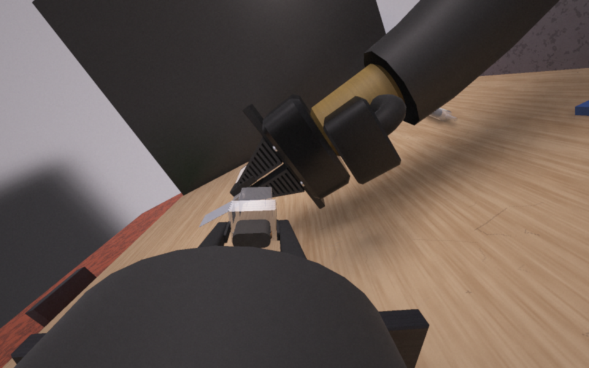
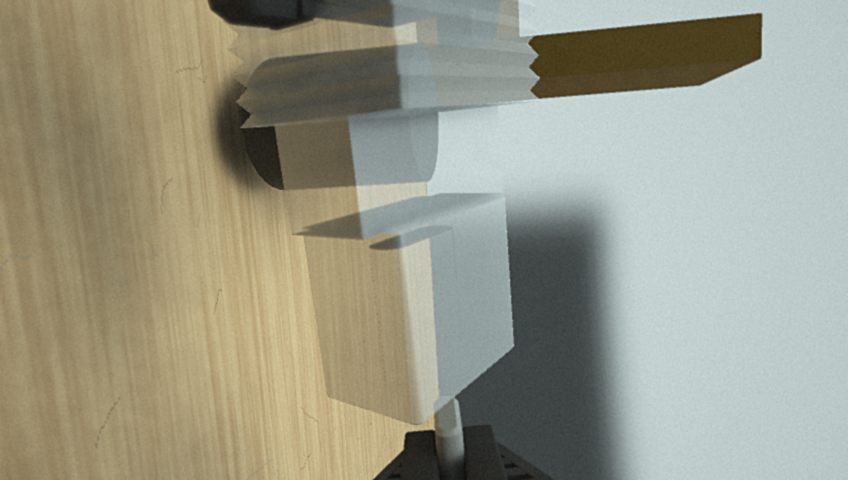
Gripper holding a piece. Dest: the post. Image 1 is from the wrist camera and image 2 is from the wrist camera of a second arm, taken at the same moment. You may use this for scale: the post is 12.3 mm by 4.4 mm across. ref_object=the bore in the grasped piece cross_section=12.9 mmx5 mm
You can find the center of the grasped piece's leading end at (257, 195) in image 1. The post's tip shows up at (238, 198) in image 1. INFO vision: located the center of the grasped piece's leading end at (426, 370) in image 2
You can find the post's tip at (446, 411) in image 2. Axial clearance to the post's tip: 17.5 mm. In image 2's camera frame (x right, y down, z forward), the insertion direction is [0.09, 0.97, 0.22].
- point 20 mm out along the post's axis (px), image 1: (235, 210)
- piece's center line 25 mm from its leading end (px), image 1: (255, 211)
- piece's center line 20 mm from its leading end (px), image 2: (410, 213)
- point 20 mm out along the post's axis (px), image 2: (436, 299)
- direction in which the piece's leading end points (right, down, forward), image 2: [0.09, 0.97, 0.22]
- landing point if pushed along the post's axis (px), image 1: (258, 187)
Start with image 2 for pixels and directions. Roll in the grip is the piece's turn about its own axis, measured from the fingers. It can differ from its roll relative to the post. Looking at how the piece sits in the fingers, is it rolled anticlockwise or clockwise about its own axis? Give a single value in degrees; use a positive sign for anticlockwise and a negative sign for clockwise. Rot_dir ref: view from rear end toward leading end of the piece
0
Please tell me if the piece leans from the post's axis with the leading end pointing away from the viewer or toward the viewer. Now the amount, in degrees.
0°
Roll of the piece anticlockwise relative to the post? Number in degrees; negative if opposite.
-37
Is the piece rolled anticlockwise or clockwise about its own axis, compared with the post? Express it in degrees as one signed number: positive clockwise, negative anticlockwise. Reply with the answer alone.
37
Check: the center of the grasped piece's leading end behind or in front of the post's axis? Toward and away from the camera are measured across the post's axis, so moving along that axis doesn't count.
in front
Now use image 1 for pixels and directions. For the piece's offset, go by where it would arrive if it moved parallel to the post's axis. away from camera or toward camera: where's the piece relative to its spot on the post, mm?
toward camera, 14.2 mm
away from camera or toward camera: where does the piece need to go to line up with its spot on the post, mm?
away from camera, 14.2 mm
